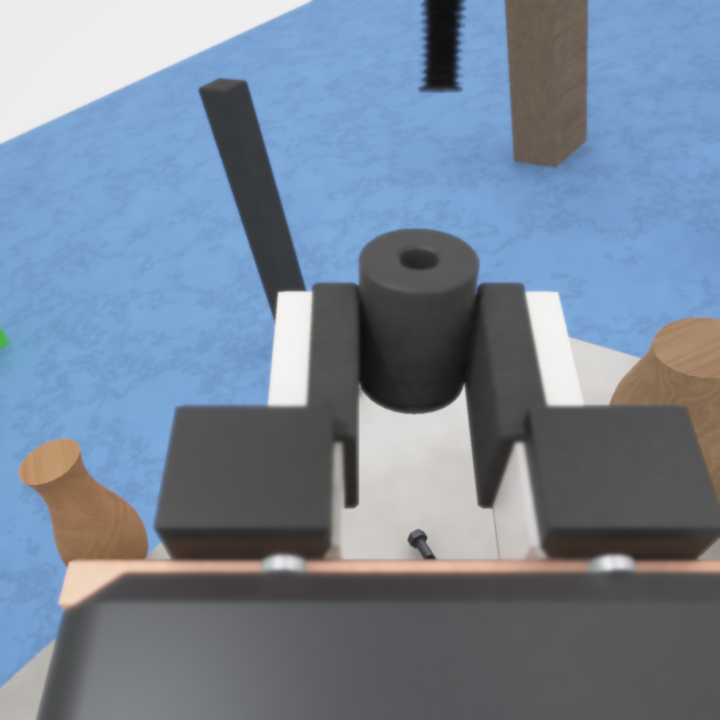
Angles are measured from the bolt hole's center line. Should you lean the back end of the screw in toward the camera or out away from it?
toward
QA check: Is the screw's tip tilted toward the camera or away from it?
The tip is tilted 17° toward the camera.
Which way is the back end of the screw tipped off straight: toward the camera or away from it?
The back end is tipped away from the camera.
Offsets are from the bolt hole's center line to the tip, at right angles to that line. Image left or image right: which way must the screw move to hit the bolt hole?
Image left
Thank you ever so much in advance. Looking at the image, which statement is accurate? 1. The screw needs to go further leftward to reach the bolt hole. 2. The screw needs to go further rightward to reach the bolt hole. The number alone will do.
1
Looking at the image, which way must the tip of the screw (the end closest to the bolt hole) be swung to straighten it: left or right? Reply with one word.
left
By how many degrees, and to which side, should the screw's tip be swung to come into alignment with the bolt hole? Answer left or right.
2 degrees, left
